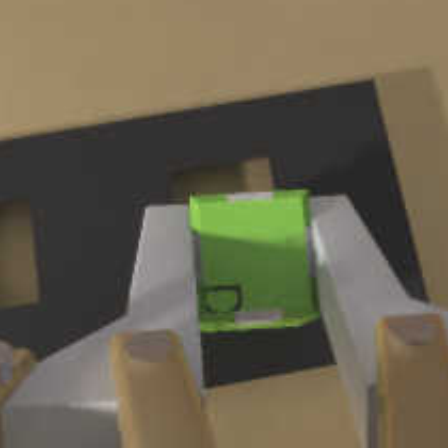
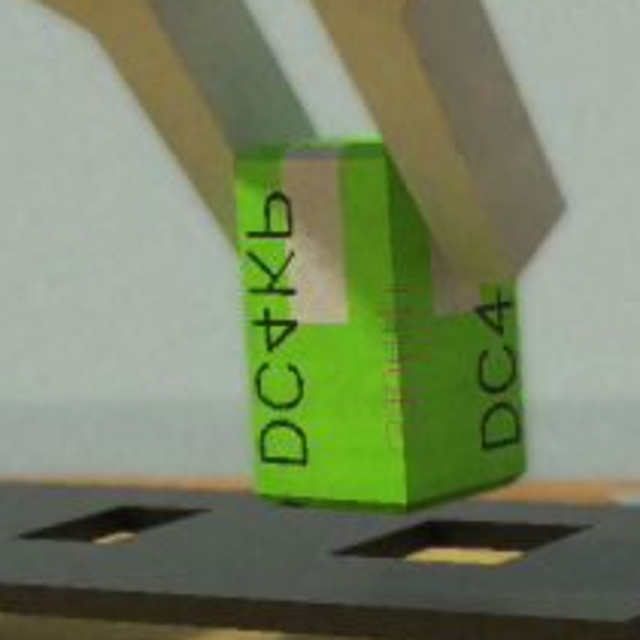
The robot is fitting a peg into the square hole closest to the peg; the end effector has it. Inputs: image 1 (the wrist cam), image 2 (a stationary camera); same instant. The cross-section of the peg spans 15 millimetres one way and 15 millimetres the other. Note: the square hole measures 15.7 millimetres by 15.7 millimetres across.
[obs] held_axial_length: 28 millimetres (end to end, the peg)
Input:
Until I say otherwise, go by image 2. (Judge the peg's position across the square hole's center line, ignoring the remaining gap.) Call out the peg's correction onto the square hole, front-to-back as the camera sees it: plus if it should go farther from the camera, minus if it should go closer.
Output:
+8.0 mm

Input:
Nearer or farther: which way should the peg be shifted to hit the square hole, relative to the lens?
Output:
Farther

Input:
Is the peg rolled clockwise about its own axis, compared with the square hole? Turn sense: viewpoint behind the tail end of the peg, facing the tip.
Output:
yes

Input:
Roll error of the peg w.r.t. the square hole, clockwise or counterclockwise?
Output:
clockwise

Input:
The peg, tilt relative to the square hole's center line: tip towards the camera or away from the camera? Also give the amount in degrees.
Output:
0°
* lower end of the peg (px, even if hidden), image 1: (241, 275)
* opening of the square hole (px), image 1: (228, 214)
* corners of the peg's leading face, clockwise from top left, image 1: (195, 232), (281, 227), (289, 318), (200, 324)
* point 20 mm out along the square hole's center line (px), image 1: (234, 193)
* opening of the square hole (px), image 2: (461, 540)
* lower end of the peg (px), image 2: (393, 495)
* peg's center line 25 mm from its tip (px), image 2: (373, 171)
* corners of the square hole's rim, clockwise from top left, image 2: (325, 554), (431, 519), (595, 526), (495, 563)
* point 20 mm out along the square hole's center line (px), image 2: (446, 291)
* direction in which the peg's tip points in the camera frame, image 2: [0.06, 1.00, 0.08]
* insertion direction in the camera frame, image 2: [0.06, 1.00, 0.08]
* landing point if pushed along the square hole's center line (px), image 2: (397, 563)
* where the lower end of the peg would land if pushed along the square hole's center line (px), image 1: (239, 278)
